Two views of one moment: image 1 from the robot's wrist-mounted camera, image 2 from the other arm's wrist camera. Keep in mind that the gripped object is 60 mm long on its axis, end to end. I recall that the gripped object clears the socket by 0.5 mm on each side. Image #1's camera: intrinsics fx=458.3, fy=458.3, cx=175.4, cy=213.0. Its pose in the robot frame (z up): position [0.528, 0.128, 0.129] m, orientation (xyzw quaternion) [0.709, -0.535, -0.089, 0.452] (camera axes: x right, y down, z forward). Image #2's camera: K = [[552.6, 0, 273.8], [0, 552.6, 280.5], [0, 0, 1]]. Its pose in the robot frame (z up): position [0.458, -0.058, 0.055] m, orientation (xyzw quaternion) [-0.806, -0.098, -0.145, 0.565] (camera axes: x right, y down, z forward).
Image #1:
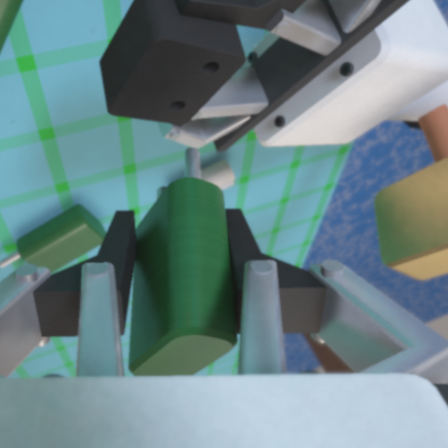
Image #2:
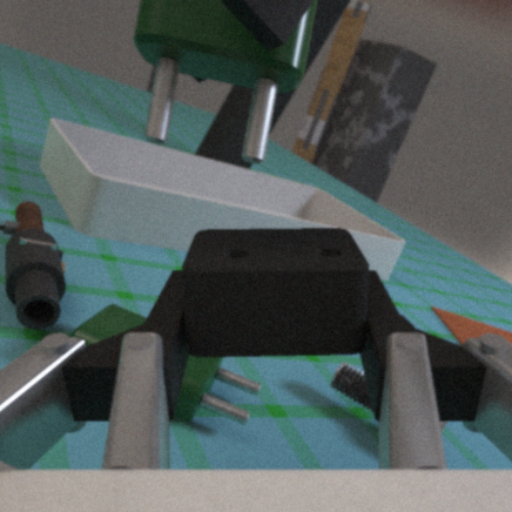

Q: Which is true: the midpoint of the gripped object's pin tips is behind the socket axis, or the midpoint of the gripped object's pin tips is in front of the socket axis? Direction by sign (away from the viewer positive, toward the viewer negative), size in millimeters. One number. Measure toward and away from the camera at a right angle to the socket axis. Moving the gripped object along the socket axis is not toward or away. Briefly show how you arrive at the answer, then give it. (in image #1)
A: Image #1: leading end at (177, 171), socket at (193, 88)
Image #2: leading end at (203, 151), socket at (282, 253)
Let g be the gap along the axis, d the offset away from image #1's camera, and s the offset to the right in image #1
s ≈ -10.4 mm
In image #1 it looks 22.9 mm out along the axis: 0.83 g + 0.55 d + 0.02 s = 22.9
In image #2 it looks 19.6 mm out along the axis: 0.96 g - 0.19 d - 0.23 s = 19.6
Solving: g = 20.2 mm, d = 11.5 mm
So: +11.5
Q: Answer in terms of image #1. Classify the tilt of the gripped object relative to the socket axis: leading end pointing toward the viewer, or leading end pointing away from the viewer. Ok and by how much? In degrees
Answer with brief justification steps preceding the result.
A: If it were straight, the gripped object would be seen about 66° from end-on
It's seen about 46° from end-on
Its tail end leans 66 - 46 = 20° toward the viewer, so its leading end points away from the viewer
So: 20° away
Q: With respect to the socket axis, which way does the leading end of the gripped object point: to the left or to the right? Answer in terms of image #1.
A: Right
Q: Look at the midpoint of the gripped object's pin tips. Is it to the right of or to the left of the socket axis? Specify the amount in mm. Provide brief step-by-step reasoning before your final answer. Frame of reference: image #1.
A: Leading end at (177, 171), socket at (193, 88)
Gap along the axis ≈ 20.3 mm
Pushed straight in, it lands at (165, 115)
Its miss has a component of 33.3 px to the left
Scale that way ≈ 3.22 px/mm
Offset = 33.3 / 3.22 = 10.3 mm
So: 10.3 mm left
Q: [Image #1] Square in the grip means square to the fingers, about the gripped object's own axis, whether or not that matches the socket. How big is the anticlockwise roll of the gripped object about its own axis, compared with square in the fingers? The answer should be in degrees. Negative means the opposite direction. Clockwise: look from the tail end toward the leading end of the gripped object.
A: -28
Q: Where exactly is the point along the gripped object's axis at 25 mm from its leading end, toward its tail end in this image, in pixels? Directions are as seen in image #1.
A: (178, 237)
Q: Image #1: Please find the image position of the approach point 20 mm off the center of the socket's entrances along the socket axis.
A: (207, 146)
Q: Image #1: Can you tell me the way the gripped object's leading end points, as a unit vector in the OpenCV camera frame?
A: [-0.01, -0.78, 0.62]
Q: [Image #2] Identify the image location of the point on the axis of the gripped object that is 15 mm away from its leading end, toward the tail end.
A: (217, 74)
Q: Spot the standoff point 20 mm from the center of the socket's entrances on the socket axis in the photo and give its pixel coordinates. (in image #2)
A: (283, 153)
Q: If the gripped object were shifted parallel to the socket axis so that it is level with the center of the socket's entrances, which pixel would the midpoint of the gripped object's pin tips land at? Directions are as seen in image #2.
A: (208, 252)
